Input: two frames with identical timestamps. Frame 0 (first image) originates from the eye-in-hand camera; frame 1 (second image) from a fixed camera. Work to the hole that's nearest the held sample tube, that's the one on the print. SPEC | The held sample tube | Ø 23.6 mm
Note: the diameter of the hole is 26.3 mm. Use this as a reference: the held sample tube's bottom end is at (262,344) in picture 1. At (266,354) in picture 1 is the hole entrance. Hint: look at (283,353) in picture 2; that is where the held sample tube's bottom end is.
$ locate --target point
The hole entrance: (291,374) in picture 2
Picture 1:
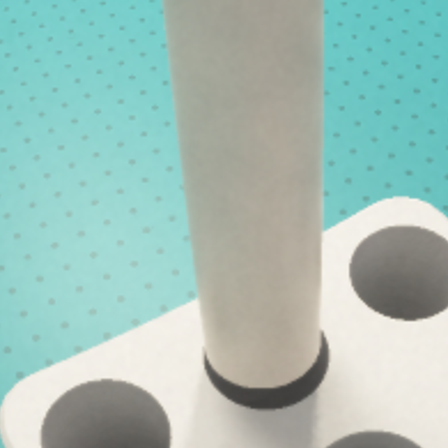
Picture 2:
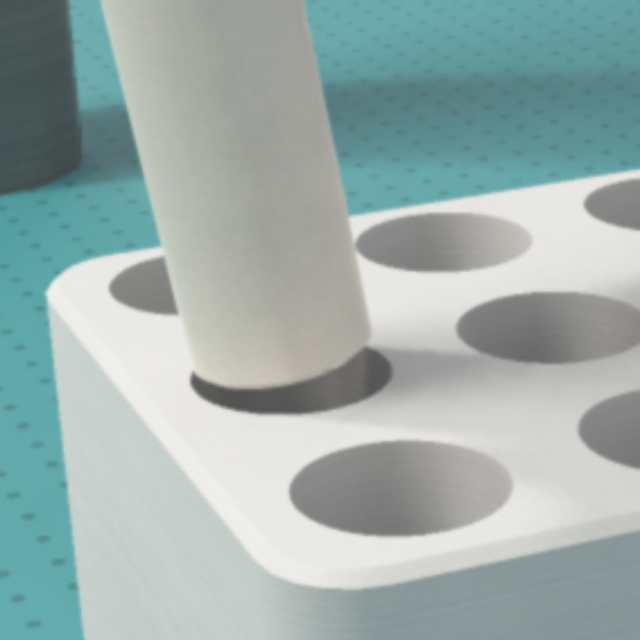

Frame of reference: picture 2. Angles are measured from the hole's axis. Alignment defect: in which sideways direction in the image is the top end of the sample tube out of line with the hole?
Left

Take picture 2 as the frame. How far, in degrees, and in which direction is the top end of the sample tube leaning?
9° to the left
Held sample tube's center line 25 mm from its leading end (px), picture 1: (257,267)
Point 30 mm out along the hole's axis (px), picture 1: (266,281)
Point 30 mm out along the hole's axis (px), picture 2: (278,149)
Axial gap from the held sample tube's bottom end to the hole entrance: 3.2 mm
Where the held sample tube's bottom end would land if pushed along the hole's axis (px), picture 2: (285,376)
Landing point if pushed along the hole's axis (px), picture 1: (262,351)

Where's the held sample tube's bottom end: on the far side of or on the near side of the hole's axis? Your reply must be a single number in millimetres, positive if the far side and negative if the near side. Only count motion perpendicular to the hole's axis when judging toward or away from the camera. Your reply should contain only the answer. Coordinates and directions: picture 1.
+0.7
